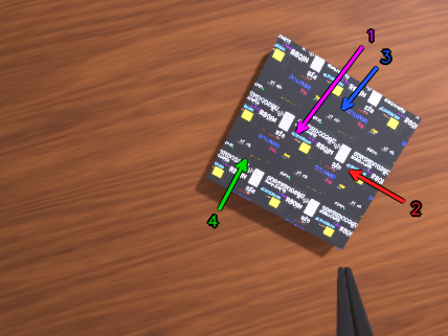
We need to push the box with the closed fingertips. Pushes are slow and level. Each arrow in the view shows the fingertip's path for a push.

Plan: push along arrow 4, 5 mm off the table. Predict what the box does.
It slides, and turns clockwise by about 10° (seen from above).
